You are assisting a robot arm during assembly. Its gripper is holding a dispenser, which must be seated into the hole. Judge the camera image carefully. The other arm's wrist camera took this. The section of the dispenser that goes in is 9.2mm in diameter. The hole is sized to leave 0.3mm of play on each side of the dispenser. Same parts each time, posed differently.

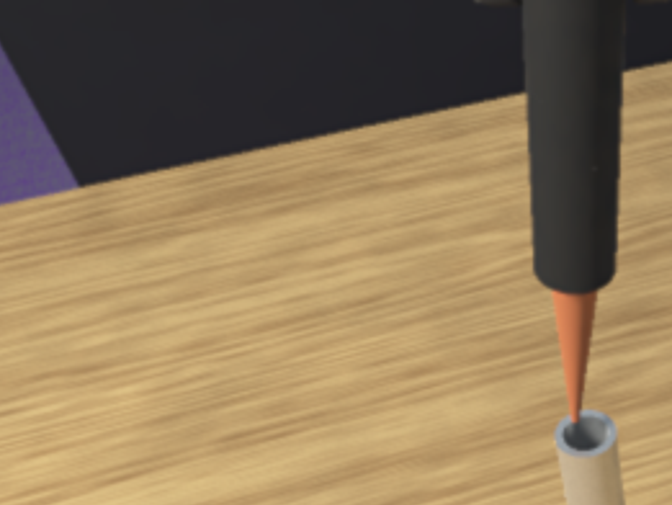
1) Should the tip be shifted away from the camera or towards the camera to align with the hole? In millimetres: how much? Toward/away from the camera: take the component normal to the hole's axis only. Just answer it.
0 mm

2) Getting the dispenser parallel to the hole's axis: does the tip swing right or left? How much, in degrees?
6° right

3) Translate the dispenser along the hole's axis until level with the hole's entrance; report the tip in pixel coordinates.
(578, 435)

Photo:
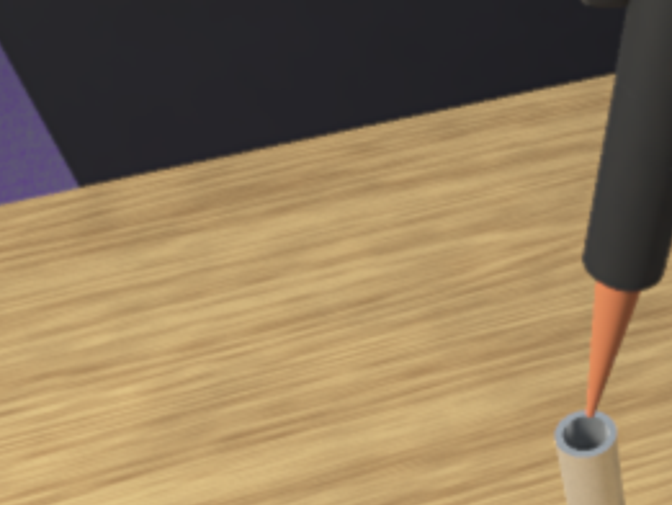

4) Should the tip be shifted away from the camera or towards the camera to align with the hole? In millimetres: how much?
2 mm away

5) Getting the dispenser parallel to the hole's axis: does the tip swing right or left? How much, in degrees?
13° right

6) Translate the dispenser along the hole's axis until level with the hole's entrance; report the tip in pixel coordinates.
(594, 439)

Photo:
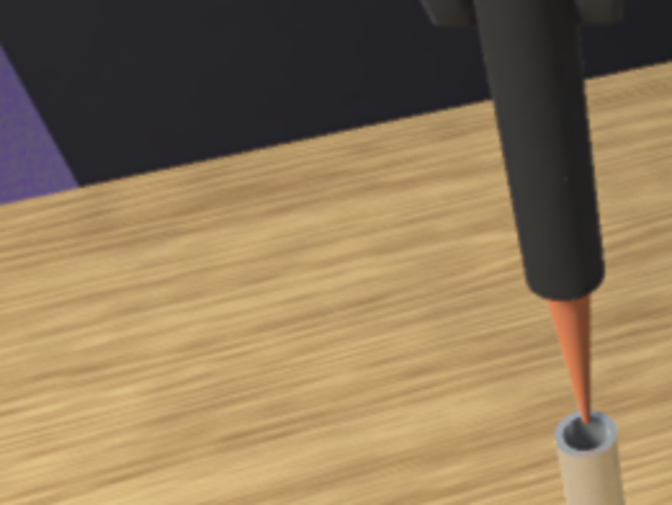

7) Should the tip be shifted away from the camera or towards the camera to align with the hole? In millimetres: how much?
3 mm towards

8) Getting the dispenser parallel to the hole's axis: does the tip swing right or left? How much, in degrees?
0°

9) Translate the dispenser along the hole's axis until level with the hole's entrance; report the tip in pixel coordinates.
(587, 421)
